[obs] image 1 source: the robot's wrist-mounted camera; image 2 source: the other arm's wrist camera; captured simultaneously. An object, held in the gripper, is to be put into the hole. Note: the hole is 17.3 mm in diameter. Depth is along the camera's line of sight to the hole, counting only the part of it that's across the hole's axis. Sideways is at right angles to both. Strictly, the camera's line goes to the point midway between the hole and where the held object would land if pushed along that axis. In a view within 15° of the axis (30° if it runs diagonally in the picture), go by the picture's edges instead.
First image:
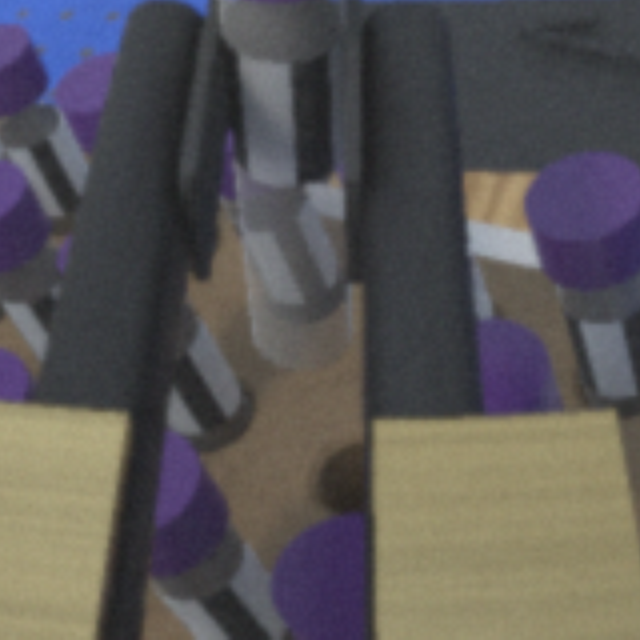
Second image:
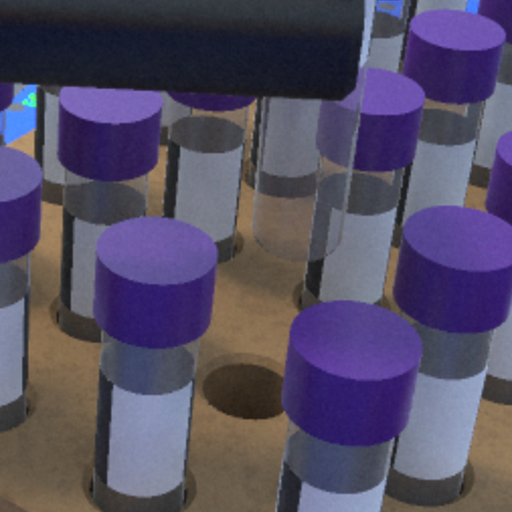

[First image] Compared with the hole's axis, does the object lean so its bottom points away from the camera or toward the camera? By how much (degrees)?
away, 7.4°
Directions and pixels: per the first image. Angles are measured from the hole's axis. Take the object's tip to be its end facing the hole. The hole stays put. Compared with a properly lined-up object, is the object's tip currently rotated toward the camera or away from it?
The tip is rotated 7.4° away from the camera.
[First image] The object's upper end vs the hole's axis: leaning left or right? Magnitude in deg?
right, 12.8°
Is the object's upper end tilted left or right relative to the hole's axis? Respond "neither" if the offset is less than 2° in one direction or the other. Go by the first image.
right
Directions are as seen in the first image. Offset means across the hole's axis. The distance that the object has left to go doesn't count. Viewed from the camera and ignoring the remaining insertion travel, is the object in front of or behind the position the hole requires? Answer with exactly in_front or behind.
behind
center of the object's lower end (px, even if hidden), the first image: (303, 335)
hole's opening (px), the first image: (361, 474)
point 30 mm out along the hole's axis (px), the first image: (311, 381)
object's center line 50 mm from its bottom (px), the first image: (288, 116)
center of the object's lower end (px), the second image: (297, 231)
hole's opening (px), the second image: (248, 385)
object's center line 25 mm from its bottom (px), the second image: (308, 131)
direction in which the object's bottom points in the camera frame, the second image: [0.03, 0.70, 0.72]
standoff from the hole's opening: 36.0 mm
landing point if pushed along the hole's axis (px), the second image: (276, 388)
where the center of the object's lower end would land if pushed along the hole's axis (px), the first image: (362, 450)
